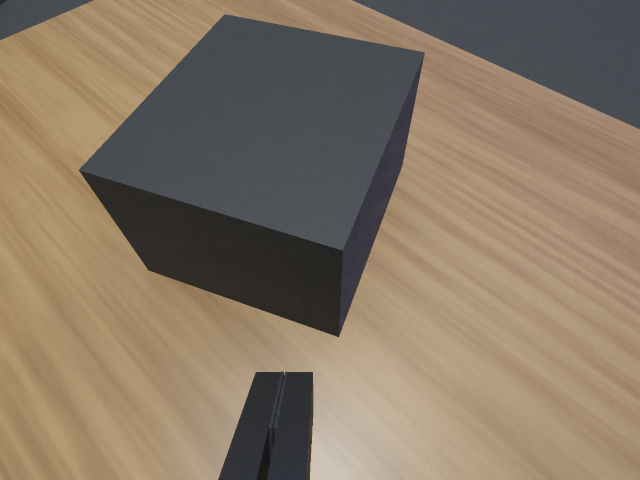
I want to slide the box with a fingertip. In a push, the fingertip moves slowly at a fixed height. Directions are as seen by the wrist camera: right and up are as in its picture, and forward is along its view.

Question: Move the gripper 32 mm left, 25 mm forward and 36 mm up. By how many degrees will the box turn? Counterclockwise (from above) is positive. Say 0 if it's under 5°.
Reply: -20

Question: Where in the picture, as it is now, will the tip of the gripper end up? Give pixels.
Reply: (181, 232)

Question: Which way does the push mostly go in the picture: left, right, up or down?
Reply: up

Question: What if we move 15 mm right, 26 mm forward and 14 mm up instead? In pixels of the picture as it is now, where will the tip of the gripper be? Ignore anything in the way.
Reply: (344, 309)

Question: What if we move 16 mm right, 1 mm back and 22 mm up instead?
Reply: (355, 292)
